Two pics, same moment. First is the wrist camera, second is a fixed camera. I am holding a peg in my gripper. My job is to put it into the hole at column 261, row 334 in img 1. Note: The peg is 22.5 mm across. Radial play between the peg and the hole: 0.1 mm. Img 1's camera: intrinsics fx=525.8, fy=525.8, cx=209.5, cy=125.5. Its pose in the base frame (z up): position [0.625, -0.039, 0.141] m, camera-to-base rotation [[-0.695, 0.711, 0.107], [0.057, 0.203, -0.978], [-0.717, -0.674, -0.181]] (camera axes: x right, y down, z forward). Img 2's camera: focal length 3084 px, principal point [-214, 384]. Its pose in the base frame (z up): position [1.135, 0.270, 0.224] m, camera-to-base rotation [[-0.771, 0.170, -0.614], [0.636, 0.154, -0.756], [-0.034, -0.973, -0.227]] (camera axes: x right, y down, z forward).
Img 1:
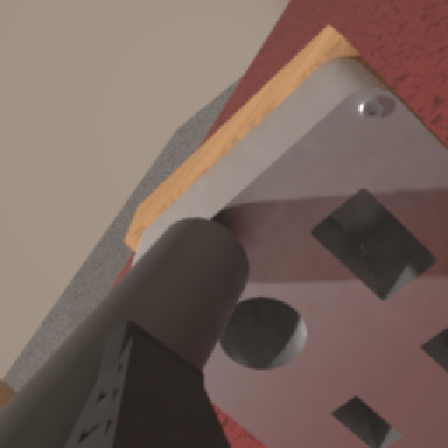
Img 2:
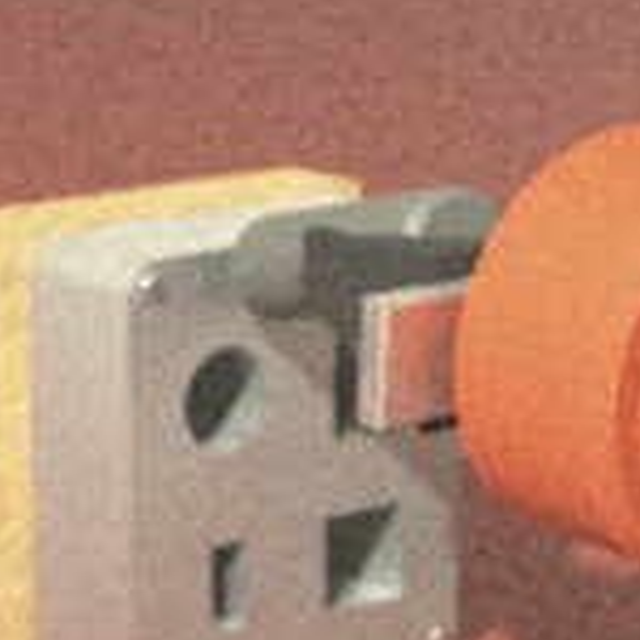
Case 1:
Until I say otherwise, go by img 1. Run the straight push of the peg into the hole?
No. Swing the peg's rear end 17 degrees right, pivoting on its tip. Move the peg 14.0 mm right and 25.5 mm to the far side. Then guide it straight in.
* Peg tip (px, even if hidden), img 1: [205, 257]
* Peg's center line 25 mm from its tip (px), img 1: [160, 323]
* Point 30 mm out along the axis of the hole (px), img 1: [267, 435]
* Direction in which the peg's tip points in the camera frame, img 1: [0.35, -0.28, 0.90]
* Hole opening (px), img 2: [227, 399]
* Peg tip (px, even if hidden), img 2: [274, 267]
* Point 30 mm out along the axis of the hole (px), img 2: [320, 427]
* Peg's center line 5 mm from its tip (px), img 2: [285, 266]
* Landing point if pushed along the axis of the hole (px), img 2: [259, 264]
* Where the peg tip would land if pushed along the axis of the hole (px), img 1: [207, 246]
